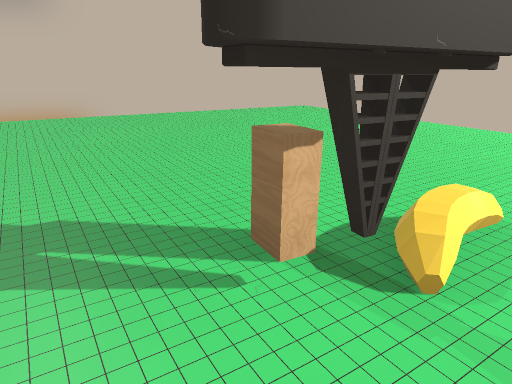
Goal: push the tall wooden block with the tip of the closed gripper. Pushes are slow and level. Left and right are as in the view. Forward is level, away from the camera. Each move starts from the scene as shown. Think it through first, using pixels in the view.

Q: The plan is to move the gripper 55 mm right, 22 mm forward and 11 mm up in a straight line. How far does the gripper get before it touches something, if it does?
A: Path of the gripper's tip: [363, 232] to [465, 193]
Height above the table: 27 mm to 39 mm
Nothing is in the way.
Answer: All the way

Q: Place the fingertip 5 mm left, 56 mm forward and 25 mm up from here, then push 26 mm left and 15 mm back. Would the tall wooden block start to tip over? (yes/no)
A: Center of mass: [283, 190]
Path: [331, 149] to [286, 155]
The push is 52 mm up, and the edge of the base is 12 mm past the center of mass.
Tipping takes table friction over about 0.2, and most tables have more.
Answer: yes

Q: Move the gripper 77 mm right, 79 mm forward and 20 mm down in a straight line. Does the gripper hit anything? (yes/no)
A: Path of the gripper's tip: [363, 232] to [441, 209]
Height above the table: 27 mm to 8 mm
After 37 mm, a finger hits the banana at [407, 223].
Answer: yes
